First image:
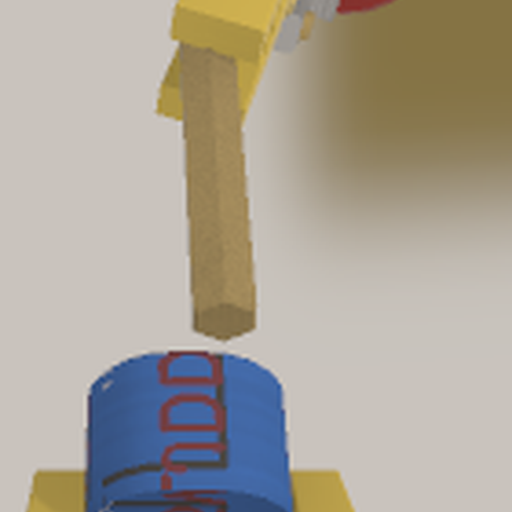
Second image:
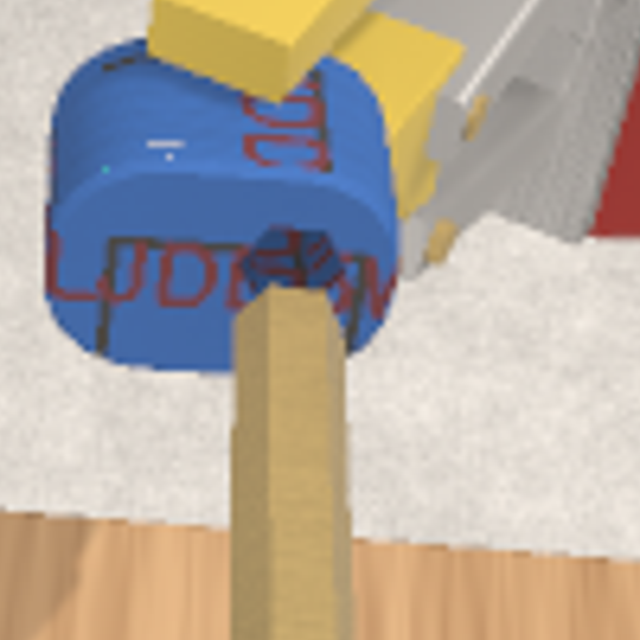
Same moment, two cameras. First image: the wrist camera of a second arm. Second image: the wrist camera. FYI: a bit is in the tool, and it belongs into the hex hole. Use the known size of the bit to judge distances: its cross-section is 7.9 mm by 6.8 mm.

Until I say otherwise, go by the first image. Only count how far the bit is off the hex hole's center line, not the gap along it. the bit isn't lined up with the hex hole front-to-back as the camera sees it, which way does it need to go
forward, toward the camera
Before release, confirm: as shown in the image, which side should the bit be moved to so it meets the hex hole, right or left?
Left
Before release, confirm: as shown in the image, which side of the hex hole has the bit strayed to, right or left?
Right
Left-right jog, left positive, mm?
3.0 mm
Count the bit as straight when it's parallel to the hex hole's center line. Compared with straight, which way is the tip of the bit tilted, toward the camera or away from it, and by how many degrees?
Toward the camera, 3°
